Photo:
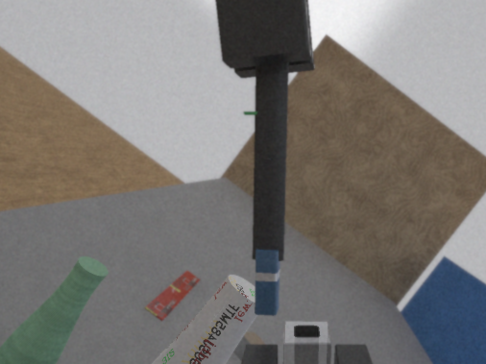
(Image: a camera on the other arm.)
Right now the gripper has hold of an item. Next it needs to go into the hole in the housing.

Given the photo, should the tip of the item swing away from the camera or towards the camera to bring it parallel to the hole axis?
away
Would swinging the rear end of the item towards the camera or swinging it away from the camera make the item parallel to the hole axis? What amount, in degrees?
4° towards
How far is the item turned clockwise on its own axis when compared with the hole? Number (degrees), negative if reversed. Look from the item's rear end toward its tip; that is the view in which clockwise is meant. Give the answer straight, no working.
6
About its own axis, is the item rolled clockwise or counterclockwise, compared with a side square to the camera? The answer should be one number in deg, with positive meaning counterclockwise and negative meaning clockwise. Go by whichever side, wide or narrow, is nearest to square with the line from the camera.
-9
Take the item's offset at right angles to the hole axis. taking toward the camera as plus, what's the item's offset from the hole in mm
-5.5 mm
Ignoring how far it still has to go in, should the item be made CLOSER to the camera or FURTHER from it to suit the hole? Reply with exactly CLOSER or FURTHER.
CLOSER
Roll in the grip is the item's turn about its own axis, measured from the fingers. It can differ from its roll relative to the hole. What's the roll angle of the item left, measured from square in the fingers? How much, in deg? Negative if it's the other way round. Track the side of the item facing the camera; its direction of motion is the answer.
0
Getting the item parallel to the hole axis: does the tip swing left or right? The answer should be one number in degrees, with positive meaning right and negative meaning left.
1
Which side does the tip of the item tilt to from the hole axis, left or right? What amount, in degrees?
1° left
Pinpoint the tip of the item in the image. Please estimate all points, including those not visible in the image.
(266, 311)
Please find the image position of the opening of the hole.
(306, 331)
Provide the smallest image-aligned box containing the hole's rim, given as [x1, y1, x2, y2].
[294, 325, 319, 337]
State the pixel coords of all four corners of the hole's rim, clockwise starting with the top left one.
(294, 325), (317, 325), (319, 337), (294, 337)
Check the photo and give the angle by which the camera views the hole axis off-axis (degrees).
63
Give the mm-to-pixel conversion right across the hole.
3.8
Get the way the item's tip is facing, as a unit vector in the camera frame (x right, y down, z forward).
[-0.03, 0.99, 0.11]
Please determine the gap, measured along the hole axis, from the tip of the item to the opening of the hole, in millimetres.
3.1
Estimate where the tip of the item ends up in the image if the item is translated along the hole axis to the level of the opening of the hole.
(266, 321)
